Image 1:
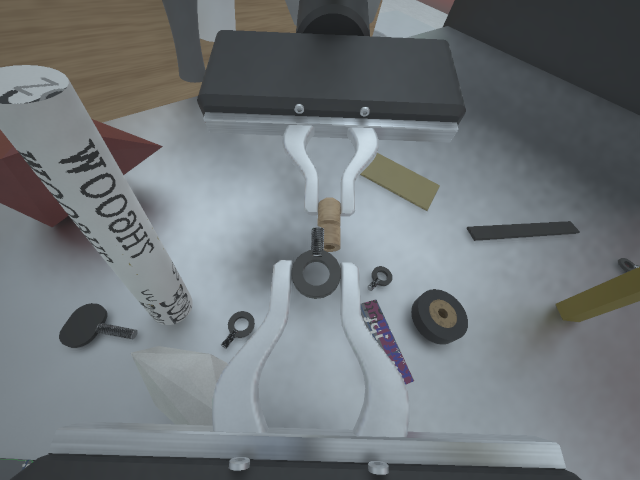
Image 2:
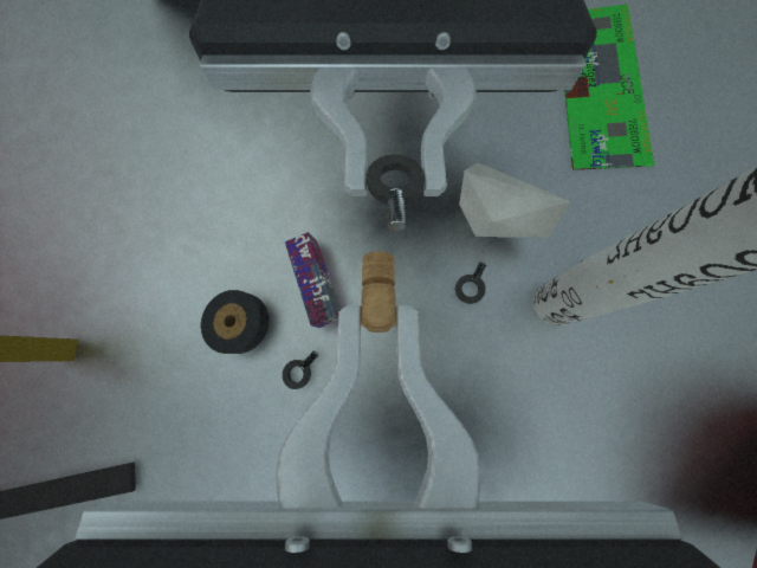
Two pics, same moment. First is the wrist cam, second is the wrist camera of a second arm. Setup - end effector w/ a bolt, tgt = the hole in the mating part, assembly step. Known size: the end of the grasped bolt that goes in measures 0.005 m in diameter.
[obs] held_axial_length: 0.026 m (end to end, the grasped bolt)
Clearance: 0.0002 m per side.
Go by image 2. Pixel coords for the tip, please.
(396, 226)
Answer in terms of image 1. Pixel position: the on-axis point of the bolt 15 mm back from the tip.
(316, 266)
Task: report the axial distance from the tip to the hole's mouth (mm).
0 mm
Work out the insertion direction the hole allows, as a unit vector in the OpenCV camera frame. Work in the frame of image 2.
[0.00, 0.91, -0.42]
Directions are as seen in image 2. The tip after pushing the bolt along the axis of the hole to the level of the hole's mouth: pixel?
(396, 227)
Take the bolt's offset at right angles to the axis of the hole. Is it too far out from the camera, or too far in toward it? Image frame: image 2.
Too far in toward the camera, 18 mm.
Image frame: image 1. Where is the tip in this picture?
(317, 229)
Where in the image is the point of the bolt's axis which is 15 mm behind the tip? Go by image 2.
(395, 184)
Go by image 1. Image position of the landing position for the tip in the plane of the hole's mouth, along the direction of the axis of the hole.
(317, 228)
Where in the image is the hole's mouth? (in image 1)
(328, 247)
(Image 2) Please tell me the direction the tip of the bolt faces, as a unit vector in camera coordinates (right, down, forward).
[0.00, 0.91, -0.42]
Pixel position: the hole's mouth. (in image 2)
(378, 259)
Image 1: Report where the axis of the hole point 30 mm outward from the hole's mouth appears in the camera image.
(327, 317)
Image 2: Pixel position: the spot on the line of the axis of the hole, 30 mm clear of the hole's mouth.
(378, 188)
